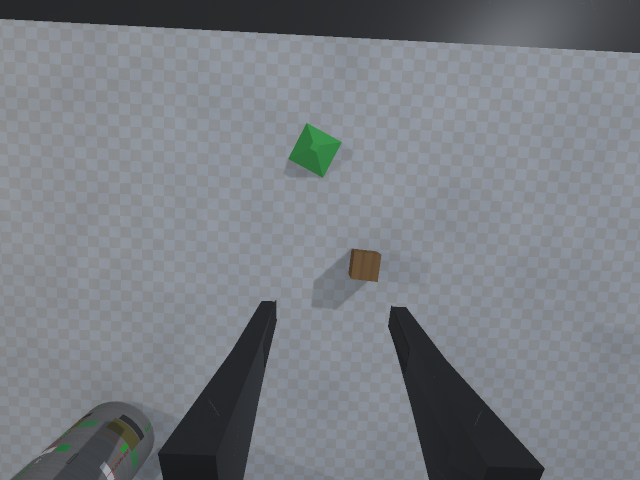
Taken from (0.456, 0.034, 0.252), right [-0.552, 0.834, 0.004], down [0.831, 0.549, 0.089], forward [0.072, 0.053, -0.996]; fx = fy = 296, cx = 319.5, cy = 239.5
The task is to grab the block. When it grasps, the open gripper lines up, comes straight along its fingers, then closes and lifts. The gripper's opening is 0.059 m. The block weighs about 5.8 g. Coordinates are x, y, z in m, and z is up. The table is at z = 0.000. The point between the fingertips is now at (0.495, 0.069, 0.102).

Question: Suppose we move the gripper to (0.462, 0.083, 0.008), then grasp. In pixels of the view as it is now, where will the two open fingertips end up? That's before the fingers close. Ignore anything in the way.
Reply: (327, 251) and (398, 254)

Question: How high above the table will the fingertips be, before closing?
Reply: 0.008 m

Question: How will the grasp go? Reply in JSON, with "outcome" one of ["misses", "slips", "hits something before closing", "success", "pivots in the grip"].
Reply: {"outcome": "success"}
